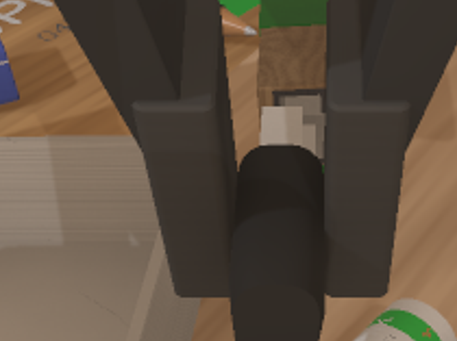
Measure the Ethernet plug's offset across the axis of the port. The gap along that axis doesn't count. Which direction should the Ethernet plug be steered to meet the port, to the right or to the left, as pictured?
It should be steered to the right.

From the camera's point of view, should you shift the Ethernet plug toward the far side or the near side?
The far side

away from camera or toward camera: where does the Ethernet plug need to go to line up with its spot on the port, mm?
away from camera, 3.2 mm
